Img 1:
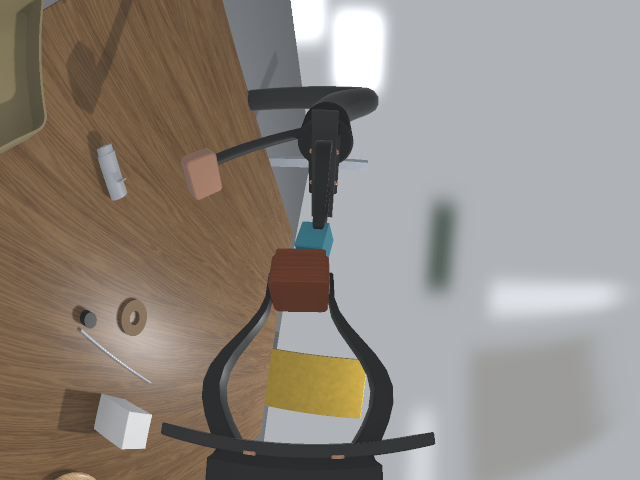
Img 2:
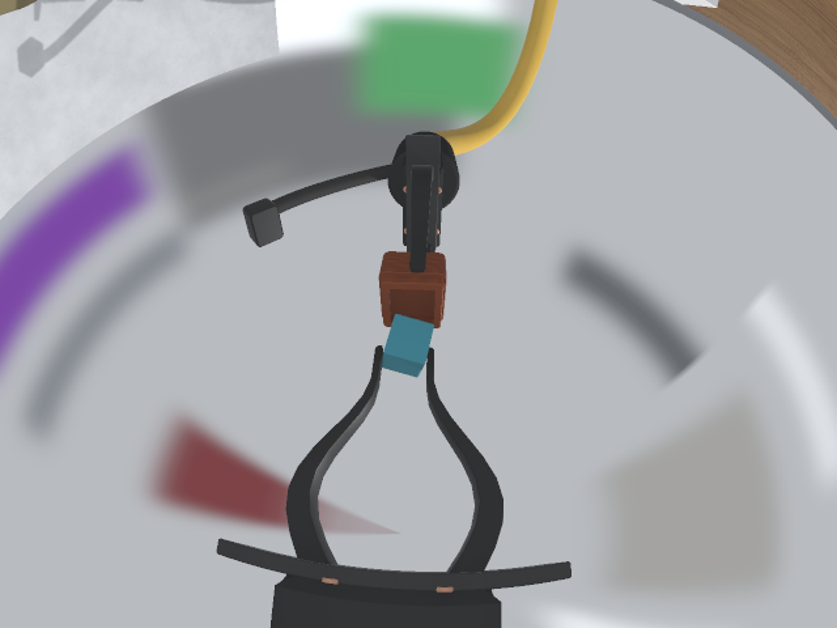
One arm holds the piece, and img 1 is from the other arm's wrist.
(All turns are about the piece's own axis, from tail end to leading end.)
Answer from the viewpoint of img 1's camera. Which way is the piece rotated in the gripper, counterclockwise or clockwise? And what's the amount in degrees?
Counterclockwise, 10 degrees

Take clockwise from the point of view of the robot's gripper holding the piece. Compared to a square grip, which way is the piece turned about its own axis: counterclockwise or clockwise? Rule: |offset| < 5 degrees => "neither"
Clockwise

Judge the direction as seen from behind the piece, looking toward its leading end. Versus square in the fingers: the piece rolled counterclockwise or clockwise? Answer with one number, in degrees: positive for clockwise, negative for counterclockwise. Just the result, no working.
10

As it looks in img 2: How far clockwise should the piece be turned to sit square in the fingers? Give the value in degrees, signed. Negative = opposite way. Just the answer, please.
-10

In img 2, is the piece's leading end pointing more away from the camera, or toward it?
Away
